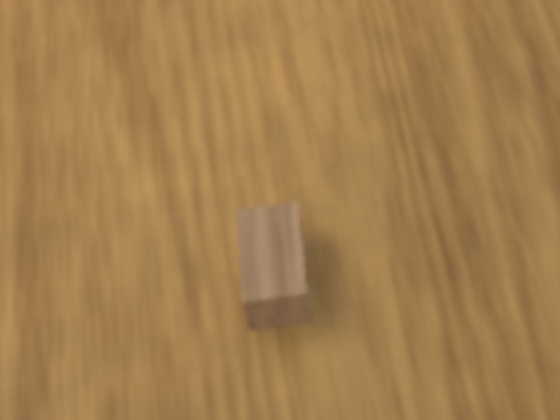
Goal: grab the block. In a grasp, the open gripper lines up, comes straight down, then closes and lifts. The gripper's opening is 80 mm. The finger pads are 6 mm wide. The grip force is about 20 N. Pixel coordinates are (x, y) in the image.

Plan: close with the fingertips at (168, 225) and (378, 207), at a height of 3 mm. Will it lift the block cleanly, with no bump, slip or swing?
No.
